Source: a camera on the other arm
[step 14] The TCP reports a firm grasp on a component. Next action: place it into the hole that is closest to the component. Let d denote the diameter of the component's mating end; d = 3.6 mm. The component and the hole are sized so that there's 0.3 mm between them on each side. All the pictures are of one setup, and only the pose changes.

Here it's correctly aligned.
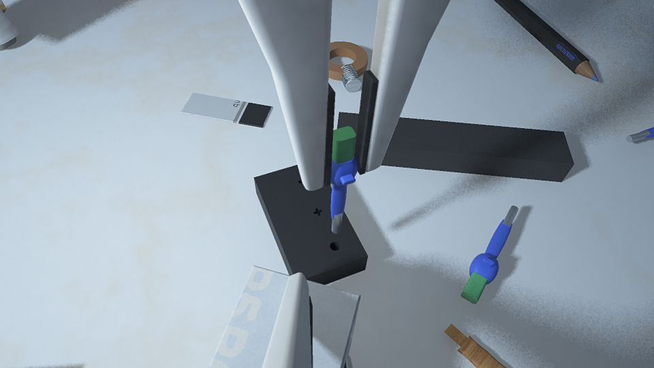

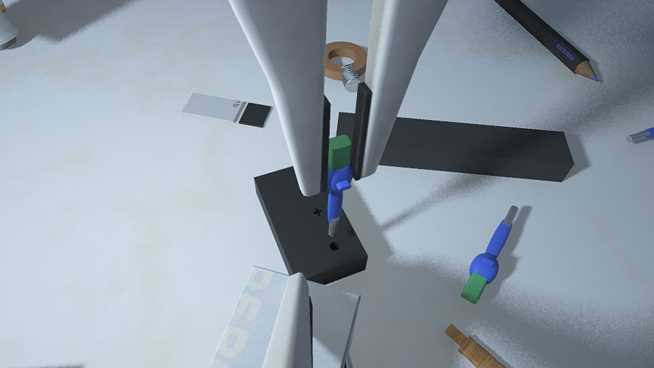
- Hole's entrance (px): x=334, y=246
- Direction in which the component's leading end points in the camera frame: [-0.03, 0.62, 0.78]
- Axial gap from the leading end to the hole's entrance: 7 mm

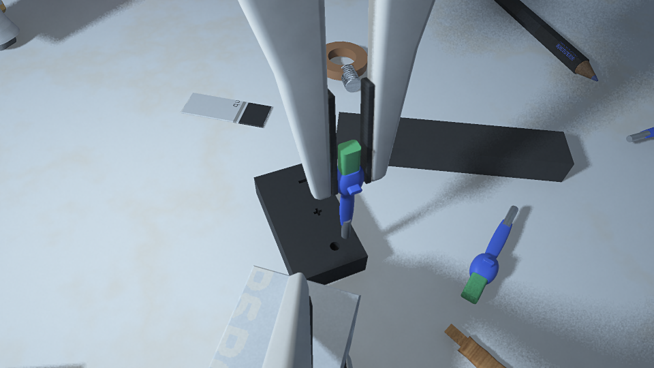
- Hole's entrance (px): x=334, y=246
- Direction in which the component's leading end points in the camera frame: [0.01, 0.61, 0.79]
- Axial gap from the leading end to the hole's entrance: 5 mm

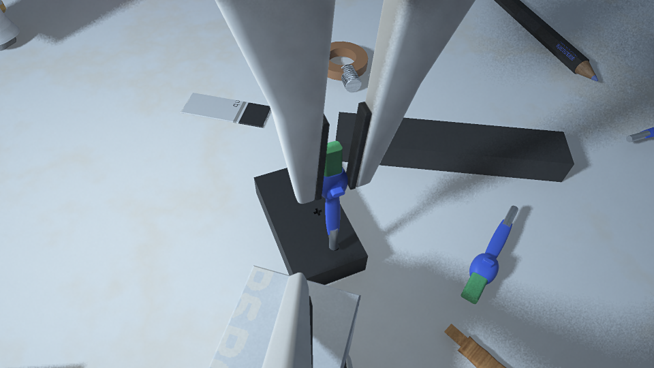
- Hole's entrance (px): x=334, y=246
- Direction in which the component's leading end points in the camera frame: [0.03, 0.70, 0.71]
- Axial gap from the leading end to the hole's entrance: 3 mm

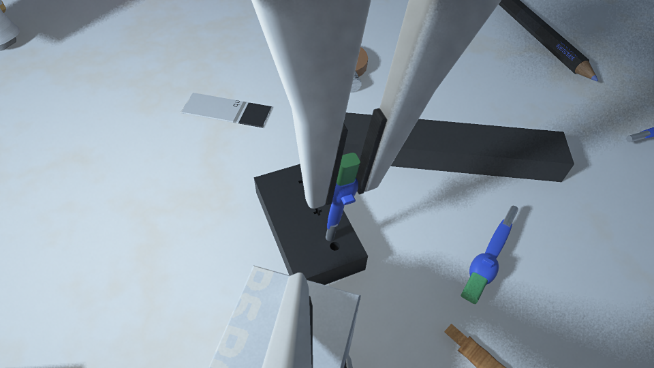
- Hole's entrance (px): x=334, y=246
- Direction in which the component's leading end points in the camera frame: [-0.11, 0.57, 0.82]
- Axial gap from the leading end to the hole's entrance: 0 mm
